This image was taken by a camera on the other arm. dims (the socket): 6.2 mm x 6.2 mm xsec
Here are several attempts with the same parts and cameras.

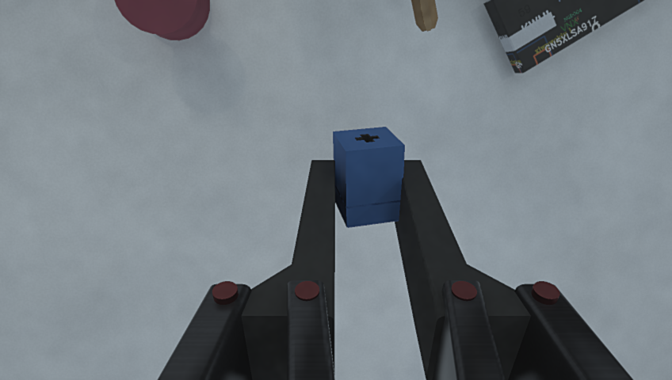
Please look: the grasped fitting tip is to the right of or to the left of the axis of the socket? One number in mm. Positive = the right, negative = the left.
+15.6
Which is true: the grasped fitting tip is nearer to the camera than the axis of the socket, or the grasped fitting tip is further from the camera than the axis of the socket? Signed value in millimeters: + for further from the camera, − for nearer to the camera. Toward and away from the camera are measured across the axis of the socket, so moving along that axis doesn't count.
+13.8
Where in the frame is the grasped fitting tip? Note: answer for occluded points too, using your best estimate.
[428, 29]
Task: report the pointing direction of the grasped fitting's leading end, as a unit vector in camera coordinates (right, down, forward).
[0.30, 0.82, 0.49]

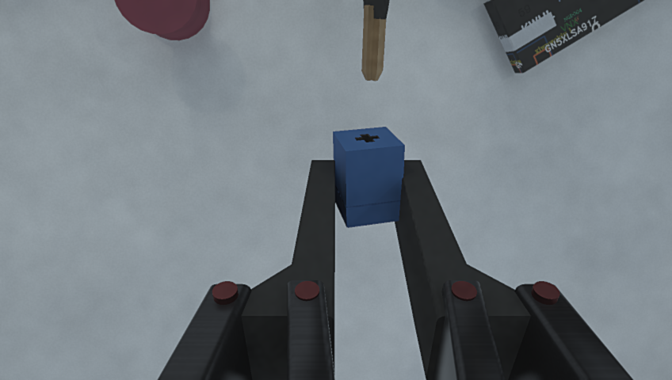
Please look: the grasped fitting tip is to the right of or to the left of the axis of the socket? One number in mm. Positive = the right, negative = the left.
+1.1
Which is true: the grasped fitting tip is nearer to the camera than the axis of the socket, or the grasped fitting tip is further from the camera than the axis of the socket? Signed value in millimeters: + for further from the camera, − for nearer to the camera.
+3.4
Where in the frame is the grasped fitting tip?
[371, 79]
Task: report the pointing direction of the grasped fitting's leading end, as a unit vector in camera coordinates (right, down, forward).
[-0.01, 0.90, 0.44]

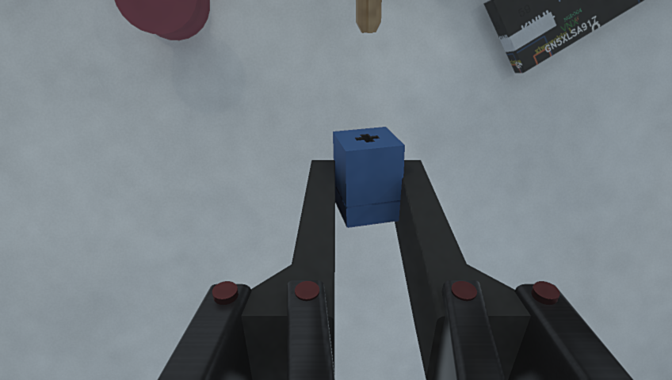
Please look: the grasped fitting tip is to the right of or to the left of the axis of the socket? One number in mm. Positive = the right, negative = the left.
0.0
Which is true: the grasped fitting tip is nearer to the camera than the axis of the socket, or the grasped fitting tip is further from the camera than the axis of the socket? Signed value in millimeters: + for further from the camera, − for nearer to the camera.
0.0
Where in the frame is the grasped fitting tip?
[368, 32]
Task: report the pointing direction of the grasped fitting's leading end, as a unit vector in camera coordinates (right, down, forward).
[0.02, 0.89, 0.45]

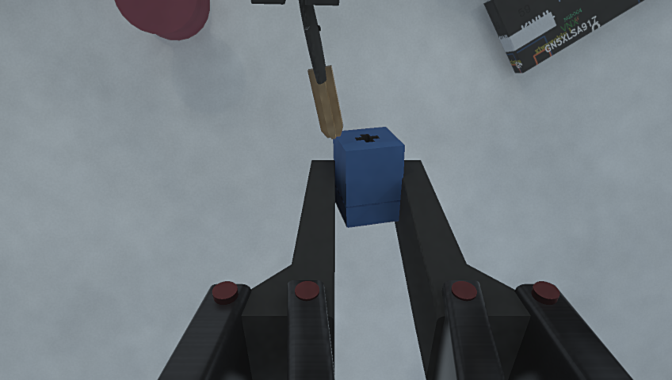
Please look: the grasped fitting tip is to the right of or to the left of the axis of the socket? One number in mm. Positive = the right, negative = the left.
-9.1
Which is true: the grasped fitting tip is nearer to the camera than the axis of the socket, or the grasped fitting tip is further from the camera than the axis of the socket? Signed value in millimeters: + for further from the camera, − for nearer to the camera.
-4.8
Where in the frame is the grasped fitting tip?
[334, 136]
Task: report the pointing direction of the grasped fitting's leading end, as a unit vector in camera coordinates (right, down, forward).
[0.19, 0.86, 0.48]

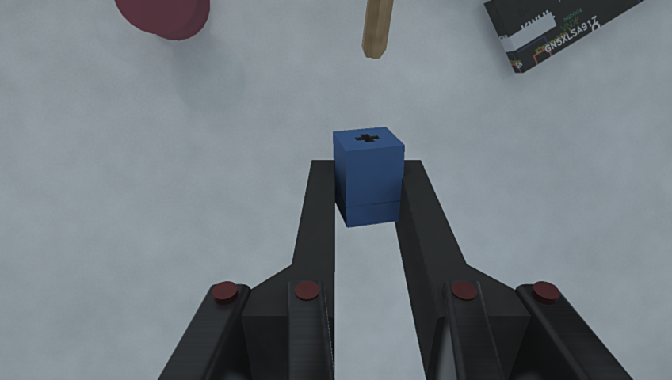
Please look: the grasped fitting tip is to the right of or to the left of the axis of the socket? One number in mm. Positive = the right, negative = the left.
+1.1
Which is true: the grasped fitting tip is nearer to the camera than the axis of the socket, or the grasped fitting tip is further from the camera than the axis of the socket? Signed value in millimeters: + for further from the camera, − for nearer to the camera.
-1.7
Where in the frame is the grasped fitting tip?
[372, 57]
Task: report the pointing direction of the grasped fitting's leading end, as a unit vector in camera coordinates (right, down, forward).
[-0.11, 0.90, 0.43]

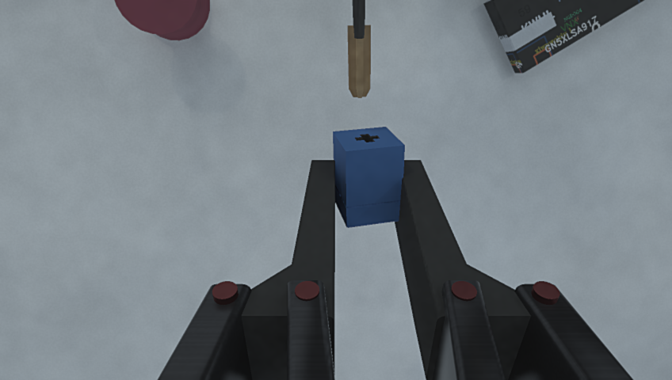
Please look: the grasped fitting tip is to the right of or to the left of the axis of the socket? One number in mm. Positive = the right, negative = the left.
-2.2
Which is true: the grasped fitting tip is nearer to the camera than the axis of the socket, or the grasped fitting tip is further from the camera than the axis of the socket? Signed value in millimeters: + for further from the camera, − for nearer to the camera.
+3.7
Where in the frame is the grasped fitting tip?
[359, 96]
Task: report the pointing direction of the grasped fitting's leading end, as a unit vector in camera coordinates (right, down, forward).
[0.03, 0.91, 0.41]
